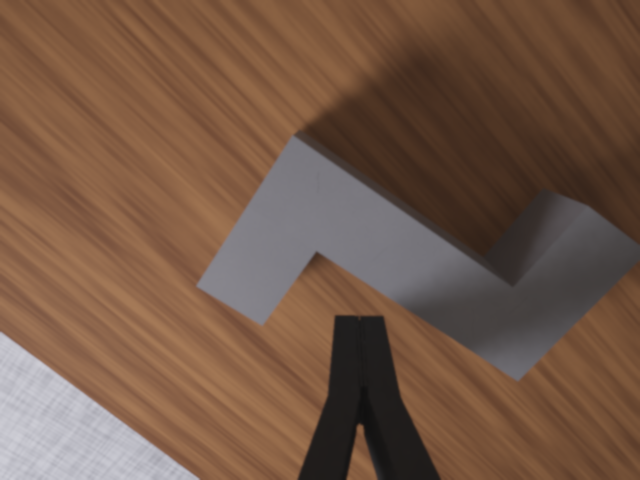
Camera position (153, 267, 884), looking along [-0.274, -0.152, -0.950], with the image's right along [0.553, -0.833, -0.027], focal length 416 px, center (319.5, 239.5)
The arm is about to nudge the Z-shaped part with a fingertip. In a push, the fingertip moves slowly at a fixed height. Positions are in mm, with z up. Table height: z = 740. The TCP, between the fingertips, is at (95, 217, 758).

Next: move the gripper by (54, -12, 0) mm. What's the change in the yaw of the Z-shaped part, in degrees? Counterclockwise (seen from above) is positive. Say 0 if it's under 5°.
28

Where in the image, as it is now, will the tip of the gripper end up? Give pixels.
(488, 231)

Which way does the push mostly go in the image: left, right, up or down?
right

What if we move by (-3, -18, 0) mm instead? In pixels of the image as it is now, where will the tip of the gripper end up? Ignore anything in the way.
(394, 369)

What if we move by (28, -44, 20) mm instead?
(536, 377)

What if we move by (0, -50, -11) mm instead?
(460, 384)

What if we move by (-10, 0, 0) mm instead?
(341, 357)
